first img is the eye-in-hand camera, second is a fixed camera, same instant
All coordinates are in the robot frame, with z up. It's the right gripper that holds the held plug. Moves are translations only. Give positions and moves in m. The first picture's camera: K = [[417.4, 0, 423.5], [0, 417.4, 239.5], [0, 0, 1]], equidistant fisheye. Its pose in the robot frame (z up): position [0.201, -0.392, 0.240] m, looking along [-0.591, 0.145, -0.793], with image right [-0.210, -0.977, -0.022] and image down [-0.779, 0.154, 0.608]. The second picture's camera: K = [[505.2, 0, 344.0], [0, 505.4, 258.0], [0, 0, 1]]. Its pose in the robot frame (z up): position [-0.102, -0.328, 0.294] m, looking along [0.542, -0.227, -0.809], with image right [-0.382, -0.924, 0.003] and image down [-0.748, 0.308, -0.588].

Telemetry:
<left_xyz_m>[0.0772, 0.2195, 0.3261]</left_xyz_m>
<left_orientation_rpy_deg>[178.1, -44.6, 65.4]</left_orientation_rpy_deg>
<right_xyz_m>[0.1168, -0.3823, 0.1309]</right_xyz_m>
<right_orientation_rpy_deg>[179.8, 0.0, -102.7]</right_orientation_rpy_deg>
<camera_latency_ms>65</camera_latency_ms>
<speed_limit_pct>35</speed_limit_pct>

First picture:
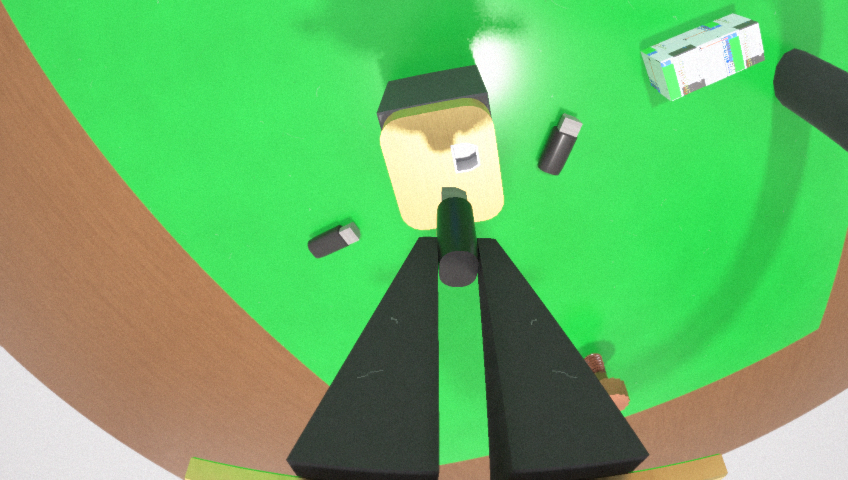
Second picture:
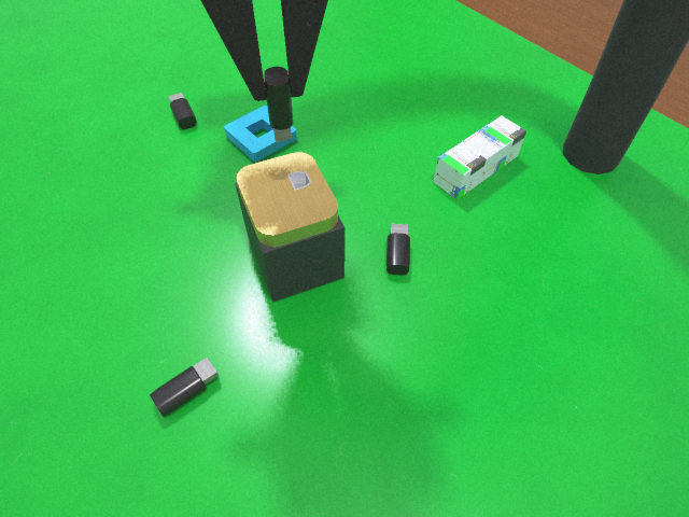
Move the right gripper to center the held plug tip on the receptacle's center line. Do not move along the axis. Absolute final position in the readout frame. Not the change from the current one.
[0.1152, -0.3893, 0.1309]
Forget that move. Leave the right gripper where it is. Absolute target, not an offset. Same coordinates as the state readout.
[0.1168, -0.3823, 0.1309]
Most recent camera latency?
65 ms
